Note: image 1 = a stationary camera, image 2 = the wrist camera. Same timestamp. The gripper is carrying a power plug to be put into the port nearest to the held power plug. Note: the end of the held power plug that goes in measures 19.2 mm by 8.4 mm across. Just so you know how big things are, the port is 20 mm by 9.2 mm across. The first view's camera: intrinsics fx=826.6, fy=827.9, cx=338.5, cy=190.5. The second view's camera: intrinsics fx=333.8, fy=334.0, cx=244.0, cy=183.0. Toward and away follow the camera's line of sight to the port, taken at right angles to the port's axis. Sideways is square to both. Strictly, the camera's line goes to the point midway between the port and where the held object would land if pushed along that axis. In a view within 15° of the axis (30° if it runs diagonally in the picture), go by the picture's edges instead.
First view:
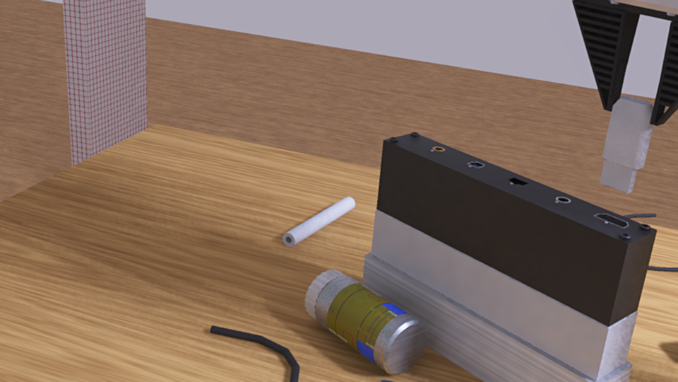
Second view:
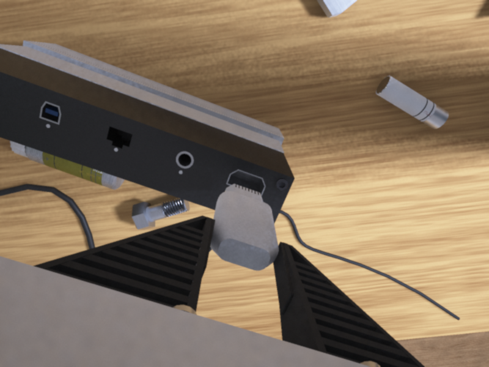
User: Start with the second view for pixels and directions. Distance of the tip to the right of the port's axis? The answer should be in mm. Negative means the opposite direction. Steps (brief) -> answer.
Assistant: Tip at (244, 195), port at (247, 182)
Gap along the axis ≈ 21.6 mm
Pushed straight in, it lands at (244, 181)
Its miss has a component of 3.0 px to the left
Scale that way ≈ 1.8 px/mm
Offset = 3.0 / 1.8 = 1.7 mm
=> -1.7
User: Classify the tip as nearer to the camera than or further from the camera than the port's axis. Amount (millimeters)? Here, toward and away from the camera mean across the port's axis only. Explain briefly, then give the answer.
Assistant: The second view: tip at (244, 195), port at (247, 182)
The first view: tip at (617, 186), port at (612, 220)
Let g be the gap along the axis, d the offset away from the second view's camera, and s the offset to the right in the second view
s ≈ -1.7 mm
In the second view it looks 6.6 mm out along the axis: 0.33 g + 0.94 d + 0.01 s = 6.6
In the first view it looks 20.3 mm out along the axis: 0.93 g - 0.38 d - 0.04 s = 20.3
Solving: g = 21.5 mm, d = -0.5 mm
=> Nearer, 0.5 mm
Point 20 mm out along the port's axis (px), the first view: (619, 190)
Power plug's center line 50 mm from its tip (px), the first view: (634, 108)
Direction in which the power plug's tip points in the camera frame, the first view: [-0.07, 0.92, 0.39]
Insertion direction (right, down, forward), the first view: [-0.07, 0.92, 0.39]
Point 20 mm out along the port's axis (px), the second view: (247, 195)
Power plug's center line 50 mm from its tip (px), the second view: (244, 247)
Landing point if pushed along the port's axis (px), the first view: (610, 219)
